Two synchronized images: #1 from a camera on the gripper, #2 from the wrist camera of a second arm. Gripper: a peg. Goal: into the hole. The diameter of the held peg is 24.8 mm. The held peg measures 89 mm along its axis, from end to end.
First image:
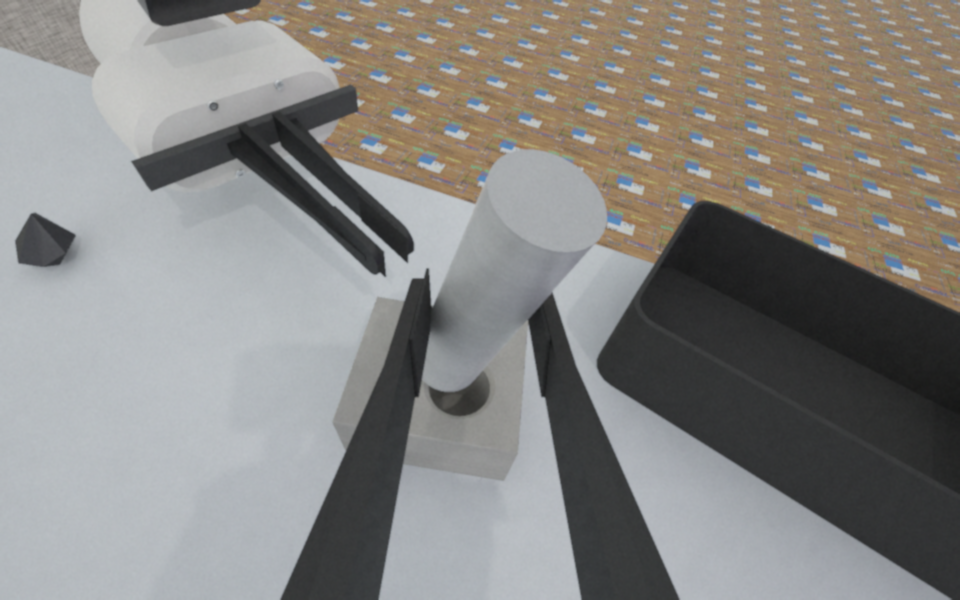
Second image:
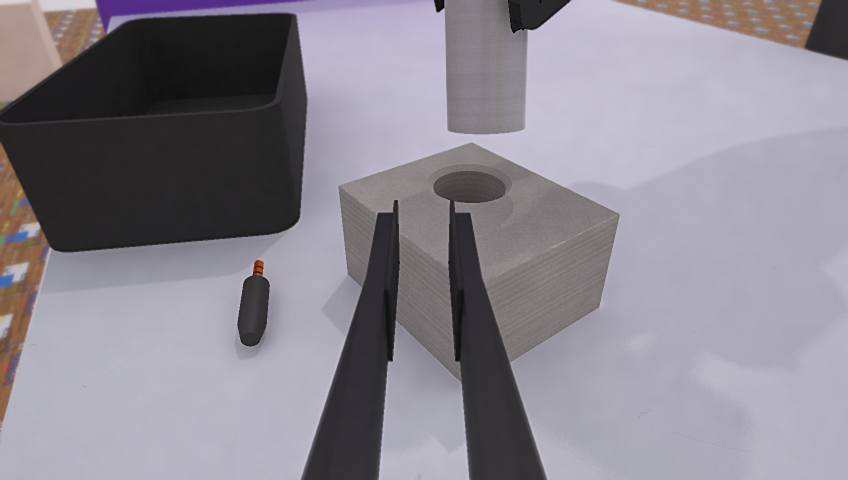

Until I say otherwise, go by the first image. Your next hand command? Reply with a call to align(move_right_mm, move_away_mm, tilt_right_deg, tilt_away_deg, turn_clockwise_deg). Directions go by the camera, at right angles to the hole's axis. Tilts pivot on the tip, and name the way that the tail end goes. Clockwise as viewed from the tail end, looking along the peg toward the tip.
align(5.6, 0.5, -11, 8, 0)
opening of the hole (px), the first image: (459, 384)
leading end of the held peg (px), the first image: (447, 358)
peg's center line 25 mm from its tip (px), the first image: (464, 331)
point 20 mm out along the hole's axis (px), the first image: (462, 360)
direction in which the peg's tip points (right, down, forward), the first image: [-0.28, 0.46, 0.84]
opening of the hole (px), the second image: (469, 182)
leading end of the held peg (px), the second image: (486, 128)
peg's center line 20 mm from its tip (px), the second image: (486, 62)
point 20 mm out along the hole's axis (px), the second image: (472, 127)
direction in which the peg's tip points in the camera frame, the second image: [0.04, 0.94, 0.34]
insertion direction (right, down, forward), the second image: [0.01, 0.83, 0.55]
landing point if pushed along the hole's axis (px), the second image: (482, 187)
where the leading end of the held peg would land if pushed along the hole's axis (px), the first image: (445, 384)
